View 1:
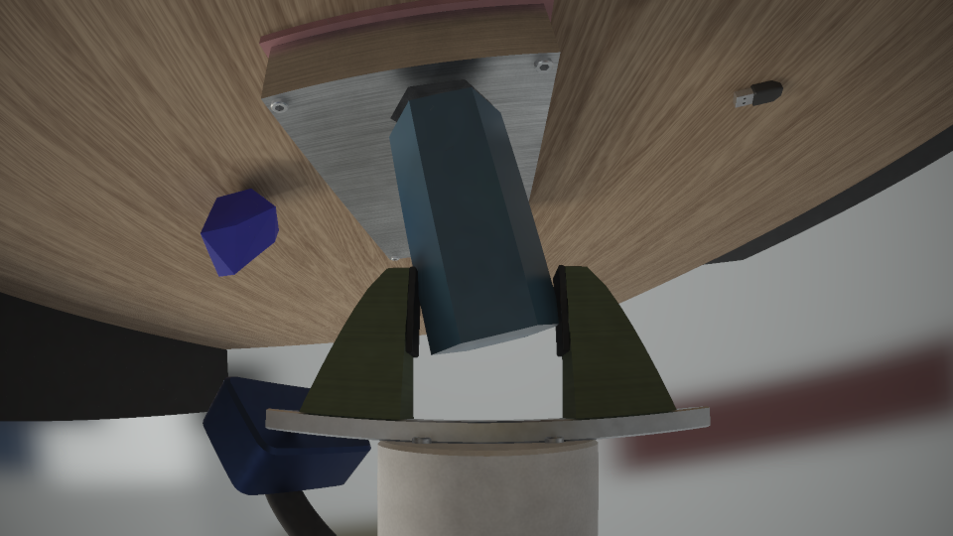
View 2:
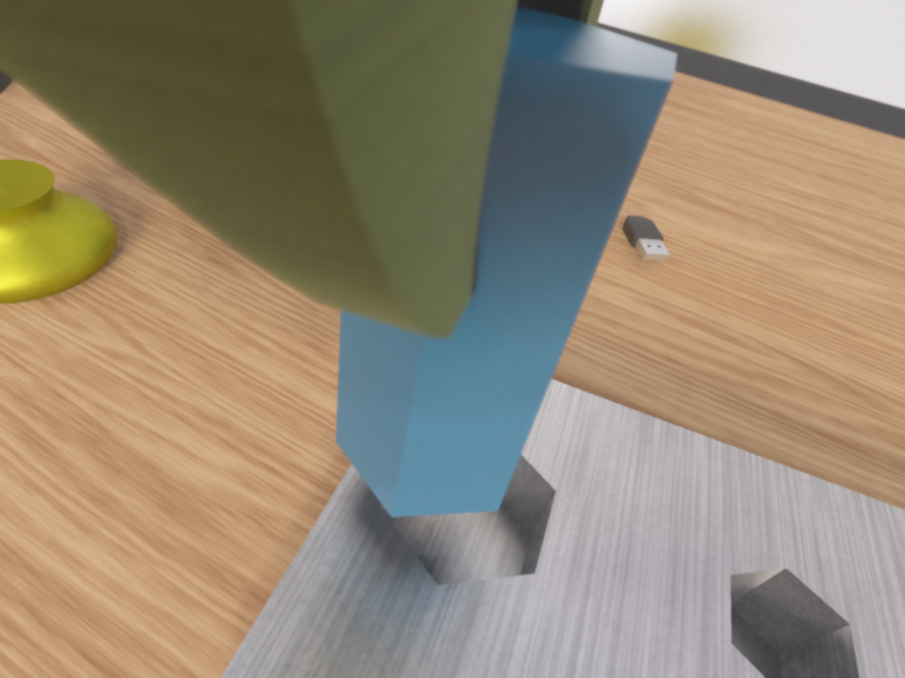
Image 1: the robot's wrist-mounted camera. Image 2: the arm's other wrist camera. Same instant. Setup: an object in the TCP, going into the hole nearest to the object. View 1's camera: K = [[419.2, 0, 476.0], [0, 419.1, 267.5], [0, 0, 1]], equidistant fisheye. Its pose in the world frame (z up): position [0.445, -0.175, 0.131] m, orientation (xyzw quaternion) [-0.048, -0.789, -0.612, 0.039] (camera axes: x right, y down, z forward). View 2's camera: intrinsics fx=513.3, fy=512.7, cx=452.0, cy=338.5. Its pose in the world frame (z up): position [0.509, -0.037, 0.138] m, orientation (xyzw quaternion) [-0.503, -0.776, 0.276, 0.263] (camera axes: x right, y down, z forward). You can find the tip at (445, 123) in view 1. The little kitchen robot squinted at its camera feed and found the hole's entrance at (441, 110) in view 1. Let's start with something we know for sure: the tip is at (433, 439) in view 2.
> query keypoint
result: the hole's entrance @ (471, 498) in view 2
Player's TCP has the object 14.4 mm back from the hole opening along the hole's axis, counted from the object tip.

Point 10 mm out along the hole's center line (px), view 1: (443, 131)
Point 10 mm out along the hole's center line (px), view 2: (478, 476)
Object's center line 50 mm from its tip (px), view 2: (481, 228)
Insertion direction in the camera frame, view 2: [-0.13, 0.69, 0.71]
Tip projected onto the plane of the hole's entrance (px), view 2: (426, 473)
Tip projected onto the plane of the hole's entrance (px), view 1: (441, 92)
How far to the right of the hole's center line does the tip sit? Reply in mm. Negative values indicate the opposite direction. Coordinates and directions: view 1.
0.9
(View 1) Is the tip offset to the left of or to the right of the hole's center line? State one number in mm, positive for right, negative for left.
0.9
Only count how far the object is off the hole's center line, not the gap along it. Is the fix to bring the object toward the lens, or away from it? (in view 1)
Away from the lens, 11.6 mm.
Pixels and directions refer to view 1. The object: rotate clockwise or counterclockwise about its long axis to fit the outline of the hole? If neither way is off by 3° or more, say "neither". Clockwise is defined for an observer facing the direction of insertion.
neither
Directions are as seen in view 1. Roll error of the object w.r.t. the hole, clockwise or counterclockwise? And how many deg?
0°
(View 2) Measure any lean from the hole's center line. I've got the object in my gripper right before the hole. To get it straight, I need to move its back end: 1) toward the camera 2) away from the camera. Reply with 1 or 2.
1
